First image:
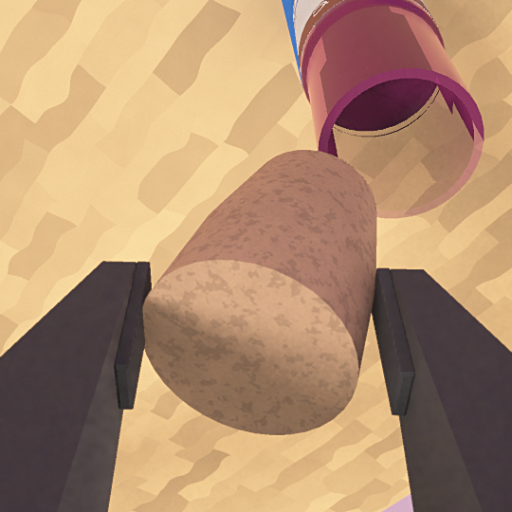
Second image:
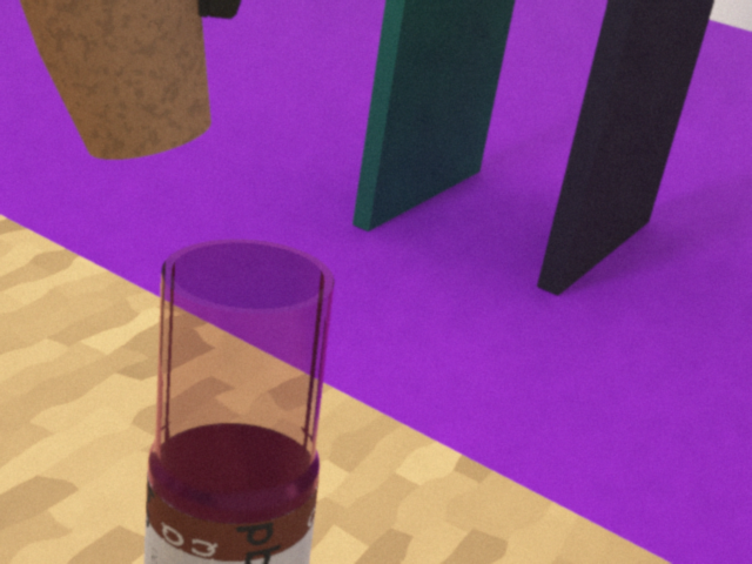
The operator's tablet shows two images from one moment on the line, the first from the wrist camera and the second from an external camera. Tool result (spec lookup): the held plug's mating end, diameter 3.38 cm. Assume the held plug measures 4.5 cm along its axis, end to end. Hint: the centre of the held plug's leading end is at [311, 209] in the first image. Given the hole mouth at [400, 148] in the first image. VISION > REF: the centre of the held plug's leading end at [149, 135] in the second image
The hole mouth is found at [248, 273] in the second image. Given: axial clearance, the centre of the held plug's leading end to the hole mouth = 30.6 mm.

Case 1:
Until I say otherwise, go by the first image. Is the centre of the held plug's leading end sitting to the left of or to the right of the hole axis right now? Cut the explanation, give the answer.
left
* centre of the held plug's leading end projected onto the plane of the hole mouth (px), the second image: [146, 264]
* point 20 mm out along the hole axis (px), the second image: [254, 191]
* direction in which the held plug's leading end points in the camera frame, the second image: [0.17, 0.88, 0.45]
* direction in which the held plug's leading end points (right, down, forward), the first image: [0.28, -0.58, 0.77]
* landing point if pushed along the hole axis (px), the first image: [303, 142]
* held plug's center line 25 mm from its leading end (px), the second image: [117, 20]
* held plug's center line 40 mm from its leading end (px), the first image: [255, 333]
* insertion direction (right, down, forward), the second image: [-0.12, 0.90, 0.42]

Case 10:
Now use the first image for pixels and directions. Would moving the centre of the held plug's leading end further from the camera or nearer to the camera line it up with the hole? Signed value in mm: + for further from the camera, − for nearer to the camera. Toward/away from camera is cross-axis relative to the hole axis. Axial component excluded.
8

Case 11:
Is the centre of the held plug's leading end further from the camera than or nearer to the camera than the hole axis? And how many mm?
nearer, 8 mm
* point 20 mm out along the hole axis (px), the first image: [414, 190]

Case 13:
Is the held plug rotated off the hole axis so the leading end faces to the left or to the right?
right
